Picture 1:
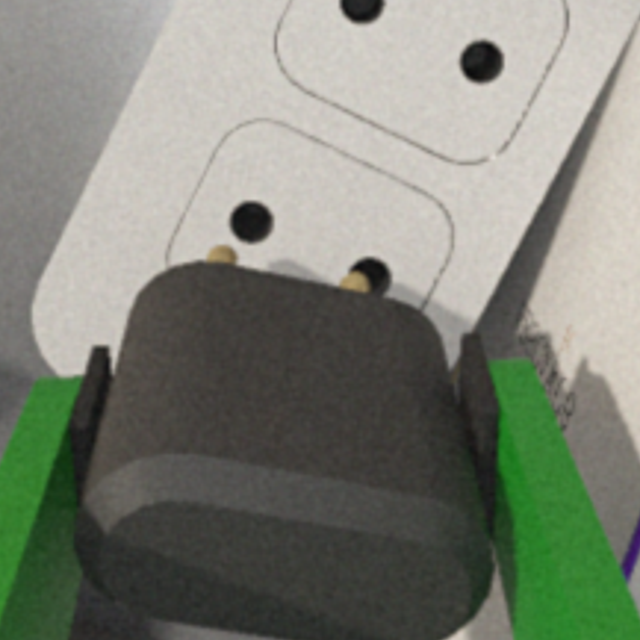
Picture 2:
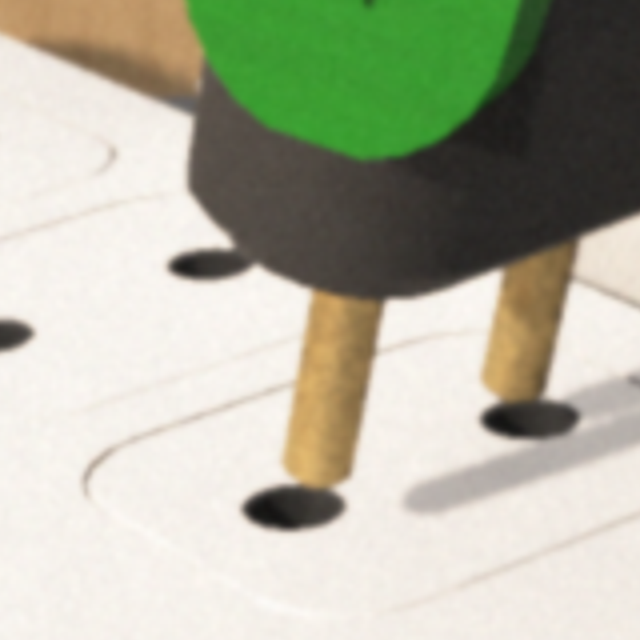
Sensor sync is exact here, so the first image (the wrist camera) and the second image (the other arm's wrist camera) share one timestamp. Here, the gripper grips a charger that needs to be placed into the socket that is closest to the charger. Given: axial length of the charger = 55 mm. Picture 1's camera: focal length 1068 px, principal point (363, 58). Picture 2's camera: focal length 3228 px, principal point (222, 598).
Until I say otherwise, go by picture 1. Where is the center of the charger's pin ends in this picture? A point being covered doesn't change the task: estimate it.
(288, 270)

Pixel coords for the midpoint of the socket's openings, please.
(310, 250)

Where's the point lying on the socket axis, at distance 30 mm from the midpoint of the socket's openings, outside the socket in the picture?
(308, 329)

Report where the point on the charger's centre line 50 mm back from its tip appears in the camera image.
(289, 536)

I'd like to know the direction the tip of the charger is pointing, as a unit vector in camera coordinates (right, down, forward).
[-0.07, -0.33, 0.94]

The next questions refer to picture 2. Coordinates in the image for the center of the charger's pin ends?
(416, 430)

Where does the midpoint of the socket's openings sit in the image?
(414, 461)

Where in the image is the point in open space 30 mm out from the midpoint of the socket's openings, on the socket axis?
(401, 1)

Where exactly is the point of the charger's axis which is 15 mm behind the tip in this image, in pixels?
(461, 210)

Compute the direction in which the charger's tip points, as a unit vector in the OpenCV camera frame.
[-0.14, 0.84, 0.53]

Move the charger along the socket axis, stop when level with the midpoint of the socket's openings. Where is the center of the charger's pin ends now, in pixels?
(418, 486)

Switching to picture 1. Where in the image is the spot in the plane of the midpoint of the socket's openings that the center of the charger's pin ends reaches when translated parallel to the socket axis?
(289, 262)

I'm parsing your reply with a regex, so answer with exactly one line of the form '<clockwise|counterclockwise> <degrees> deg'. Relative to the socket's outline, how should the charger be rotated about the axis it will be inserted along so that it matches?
clockwise 11 deg

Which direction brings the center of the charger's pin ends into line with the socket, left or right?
Right

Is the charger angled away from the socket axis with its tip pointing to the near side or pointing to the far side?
Near side

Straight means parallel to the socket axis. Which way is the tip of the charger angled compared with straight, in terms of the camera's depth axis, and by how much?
Toward the camera, 12°

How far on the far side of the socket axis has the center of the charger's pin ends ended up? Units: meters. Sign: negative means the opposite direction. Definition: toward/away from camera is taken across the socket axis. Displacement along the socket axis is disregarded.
0.0019

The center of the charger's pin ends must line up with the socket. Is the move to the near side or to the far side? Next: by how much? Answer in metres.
Near side, 0.0019 m

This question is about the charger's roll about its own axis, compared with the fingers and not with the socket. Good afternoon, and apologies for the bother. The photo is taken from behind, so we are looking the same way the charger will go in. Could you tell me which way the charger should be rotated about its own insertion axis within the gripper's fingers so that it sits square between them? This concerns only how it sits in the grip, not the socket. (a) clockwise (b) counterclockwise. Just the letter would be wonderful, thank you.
b

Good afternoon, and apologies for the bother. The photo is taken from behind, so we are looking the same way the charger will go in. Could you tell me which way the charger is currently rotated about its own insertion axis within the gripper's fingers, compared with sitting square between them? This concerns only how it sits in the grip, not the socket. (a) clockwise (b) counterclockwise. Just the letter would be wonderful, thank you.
a

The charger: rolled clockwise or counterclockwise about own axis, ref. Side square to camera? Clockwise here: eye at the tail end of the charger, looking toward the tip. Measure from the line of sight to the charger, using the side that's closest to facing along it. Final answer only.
Clockwise

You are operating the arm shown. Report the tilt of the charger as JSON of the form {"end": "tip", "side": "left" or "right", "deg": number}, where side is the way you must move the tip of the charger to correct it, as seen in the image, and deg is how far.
{"end": "tip", "side": "right", "deg": 3}

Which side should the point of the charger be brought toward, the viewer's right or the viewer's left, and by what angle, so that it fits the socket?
The viewer's right, 3°
